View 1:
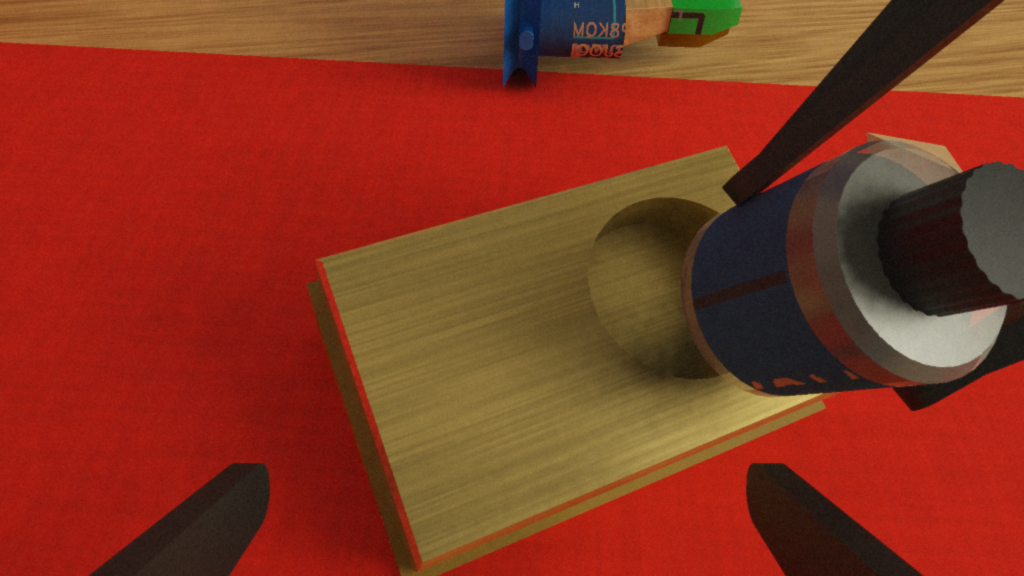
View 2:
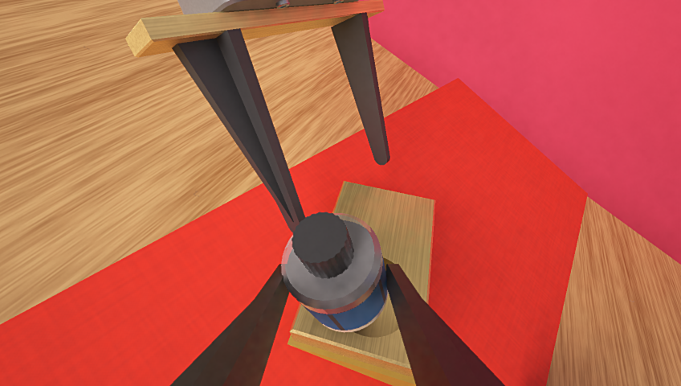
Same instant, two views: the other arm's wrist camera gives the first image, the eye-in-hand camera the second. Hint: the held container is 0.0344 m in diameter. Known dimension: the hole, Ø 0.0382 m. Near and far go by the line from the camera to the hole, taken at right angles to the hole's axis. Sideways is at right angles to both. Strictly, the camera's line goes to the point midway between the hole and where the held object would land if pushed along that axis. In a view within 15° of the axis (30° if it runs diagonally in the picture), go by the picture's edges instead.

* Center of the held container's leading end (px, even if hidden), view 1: (757, 301)
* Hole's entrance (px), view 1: (682, 283)
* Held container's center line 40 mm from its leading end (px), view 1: (960, 244)
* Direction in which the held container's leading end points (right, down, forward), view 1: [-0.33, 0.20, 0.92]
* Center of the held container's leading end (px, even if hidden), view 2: (348, 289)
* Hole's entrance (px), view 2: (371, 292)
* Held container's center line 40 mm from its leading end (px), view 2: (324, 246)
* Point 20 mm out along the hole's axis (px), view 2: (375, 273)
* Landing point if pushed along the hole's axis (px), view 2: (347, 298)
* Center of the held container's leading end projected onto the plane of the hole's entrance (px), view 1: (729, 320)
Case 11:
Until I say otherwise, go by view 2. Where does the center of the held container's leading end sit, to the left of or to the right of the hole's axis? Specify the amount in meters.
Left, 0.0102 m
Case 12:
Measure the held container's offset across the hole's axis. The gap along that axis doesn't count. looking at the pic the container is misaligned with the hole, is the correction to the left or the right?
to the right
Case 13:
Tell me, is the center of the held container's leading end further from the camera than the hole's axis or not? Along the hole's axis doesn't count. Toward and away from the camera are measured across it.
No
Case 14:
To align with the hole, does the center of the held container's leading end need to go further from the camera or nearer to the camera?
Further
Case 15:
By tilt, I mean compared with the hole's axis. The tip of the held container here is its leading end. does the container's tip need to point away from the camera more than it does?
no
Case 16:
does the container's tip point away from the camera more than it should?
yes
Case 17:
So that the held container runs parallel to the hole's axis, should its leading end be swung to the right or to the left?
Left
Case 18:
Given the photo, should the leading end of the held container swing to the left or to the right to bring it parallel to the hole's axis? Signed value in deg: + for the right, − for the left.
-12
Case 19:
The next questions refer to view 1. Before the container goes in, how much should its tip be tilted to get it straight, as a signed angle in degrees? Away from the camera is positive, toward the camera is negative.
+2°
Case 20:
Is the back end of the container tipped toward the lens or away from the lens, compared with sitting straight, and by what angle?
Away from the lens, 2°
